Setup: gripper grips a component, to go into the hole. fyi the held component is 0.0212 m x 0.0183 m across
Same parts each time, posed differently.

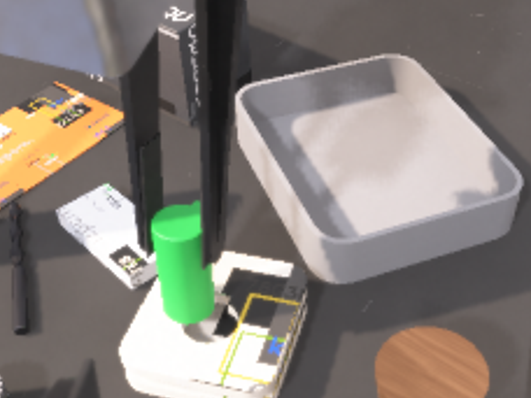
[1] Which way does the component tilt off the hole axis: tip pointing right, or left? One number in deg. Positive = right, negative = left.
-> -2.7

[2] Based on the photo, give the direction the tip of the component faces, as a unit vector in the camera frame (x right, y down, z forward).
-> [-0.04, 0.72, 0.69]

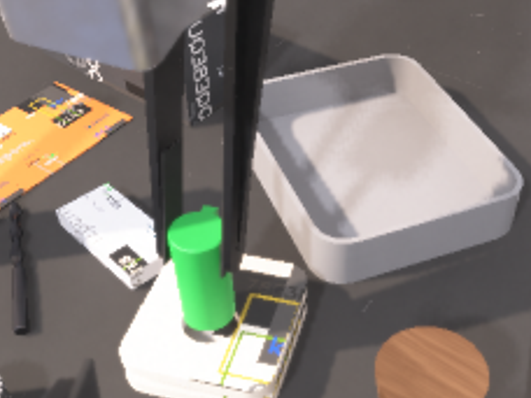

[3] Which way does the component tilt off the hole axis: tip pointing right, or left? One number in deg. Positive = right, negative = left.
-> -0.1

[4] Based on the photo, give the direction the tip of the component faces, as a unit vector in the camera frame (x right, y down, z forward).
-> [-0.01, 0.67, 0.74]

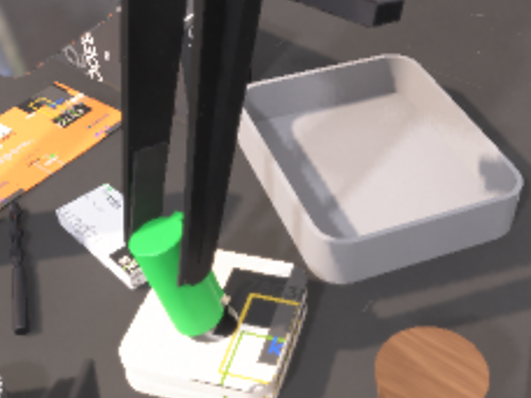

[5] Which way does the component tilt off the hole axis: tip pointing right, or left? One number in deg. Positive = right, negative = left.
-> 13.4

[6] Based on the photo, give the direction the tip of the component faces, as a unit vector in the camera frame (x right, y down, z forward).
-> [0.24, 0.69, 0.68]

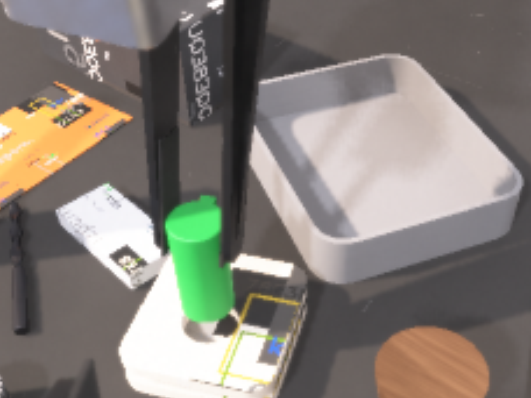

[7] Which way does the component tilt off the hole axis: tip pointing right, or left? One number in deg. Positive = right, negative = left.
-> 0.0

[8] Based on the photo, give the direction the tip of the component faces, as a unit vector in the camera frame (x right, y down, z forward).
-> [-0.01, 0.67, 0.74]

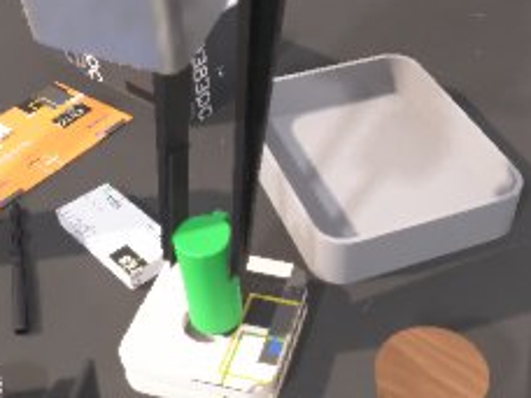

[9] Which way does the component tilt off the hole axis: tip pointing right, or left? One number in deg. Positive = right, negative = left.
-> 1.2

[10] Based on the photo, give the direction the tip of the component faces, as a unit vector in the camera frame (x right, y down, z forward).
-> [0.01, 0.67, 0.75]

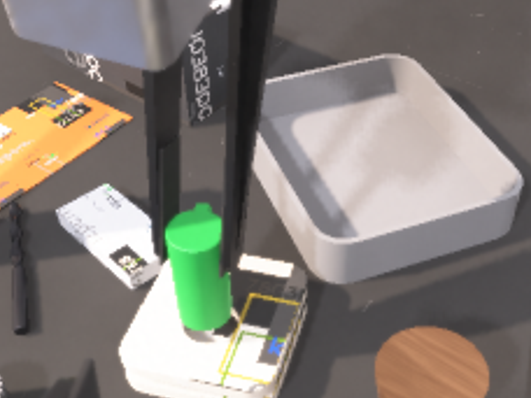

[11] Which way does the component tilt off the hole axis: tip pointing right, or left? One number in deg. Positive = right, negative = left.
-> -1.2

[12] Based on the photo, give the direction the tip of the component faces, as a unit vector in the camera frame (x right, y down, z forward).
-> [-0.04, 0.66, 0.75]

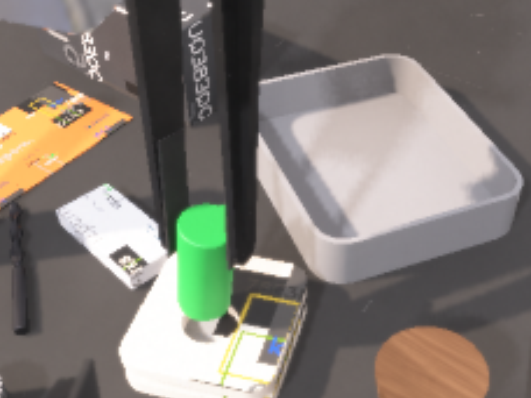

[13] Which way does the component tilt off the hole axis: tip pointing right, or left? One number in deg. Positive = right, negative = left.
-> -6.8

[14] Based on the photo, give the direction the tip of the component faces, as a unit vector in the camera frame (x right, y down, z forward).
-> [-0.15, 0.61, 0.78]

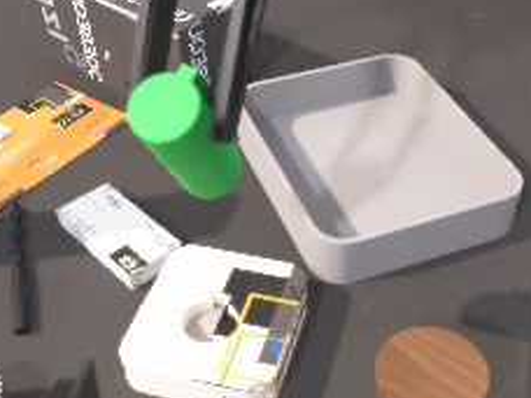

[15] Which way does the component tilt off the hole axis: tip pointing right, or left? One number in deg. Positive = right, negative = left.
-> 14.9

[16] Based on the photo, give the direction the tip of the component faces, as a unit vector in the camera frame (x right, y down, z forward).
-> [0.16, 0.24, 0.96]
